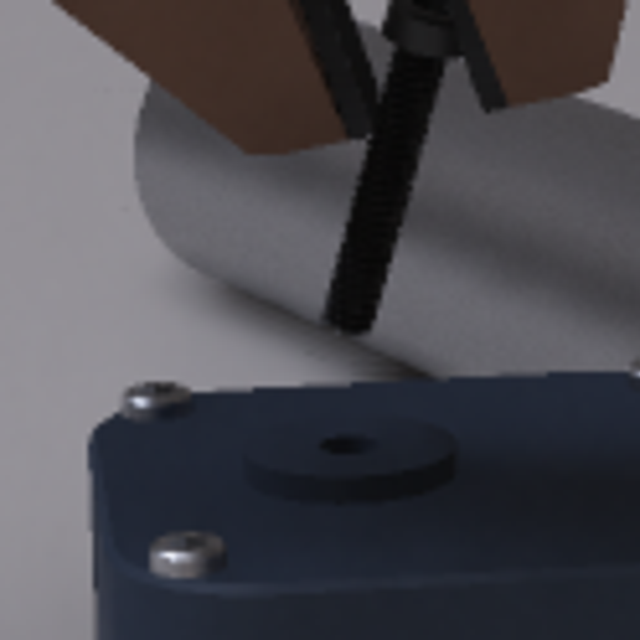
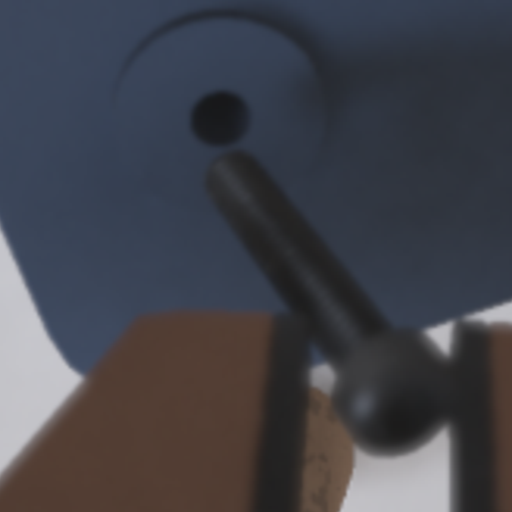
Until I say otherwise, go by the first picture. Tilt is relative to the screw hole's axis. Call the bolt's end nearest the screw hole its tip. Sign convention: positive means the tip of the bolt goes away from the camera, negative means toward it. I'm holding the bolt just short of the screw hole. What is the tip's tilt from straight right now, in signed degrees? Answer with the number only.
8
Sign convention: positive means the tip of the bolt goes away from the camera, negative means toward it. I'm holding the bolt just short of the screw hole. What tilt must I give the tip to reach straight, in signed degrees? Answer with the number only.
-8
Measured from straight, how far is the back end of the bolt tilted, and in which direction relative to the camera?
8°, toward the camera
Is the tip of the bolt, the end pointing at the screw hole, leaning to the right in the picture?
No
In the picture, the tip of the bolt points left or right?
left
